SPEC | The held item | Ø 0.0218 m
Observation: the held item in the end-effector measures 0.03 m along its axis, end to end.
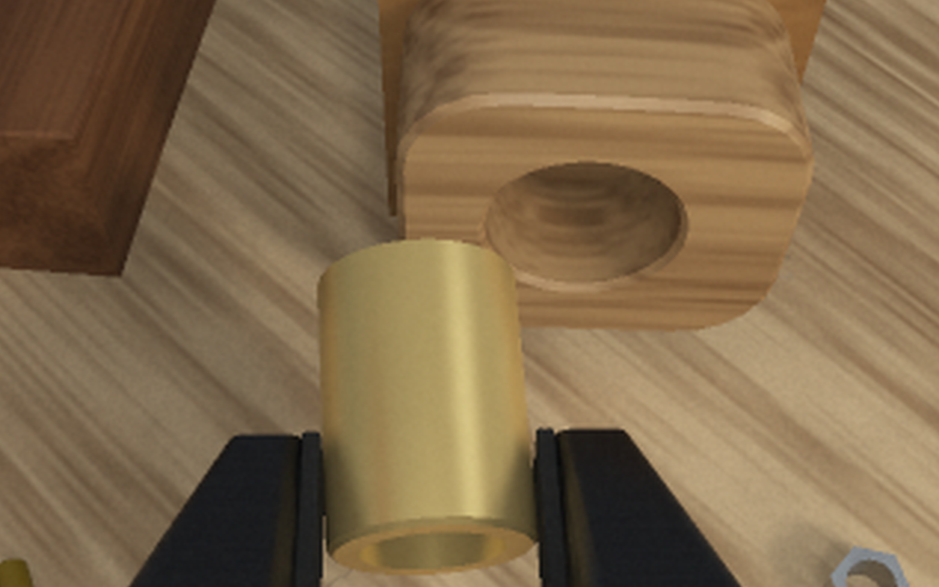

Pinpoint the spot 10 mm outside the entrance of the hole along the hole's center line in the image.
(586,297)

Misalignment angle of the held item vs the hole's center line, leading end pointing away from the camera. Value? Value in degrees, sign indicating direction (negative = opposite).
-10

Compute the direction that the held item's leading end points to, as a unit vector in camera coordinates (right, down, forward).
[-0.07, -0.96, 0.29]

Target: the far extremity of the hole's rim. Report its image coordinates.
(578,288)

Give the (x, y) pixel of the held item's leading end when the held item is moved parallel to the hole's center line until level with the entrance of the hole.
(420,180)

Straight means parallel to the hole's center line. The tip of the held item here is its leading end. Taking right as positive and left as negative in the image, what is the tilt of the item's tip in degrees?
-5°

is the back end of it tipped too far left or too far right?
right

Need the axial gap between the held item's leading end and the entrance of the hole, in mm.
15.2

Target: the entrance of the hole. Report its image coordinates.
(583,231)

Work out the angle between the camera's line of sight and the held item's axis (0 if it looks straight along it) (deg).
64

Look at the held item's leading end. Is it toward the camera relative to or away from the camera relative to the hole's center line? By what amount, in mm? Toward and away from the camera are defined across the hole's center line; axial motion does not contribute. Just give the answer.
9.7 mm toward

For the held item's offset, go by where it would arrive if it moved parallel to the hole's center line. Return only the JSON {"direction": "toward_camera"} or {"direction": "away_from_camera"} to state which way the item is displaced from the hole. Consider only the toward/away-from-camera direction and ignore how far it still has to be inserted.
{"direction": "toward_camera"}

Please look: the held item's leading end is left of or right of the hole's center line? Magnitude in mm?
19.4 mm left

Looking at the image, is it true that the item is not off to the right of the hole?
Yes

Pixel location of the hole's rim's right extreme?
(680,232)

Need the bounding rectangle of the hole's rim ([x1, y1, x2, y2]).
[485, 167, 681, 288]

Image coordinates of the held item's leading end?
(416,285)
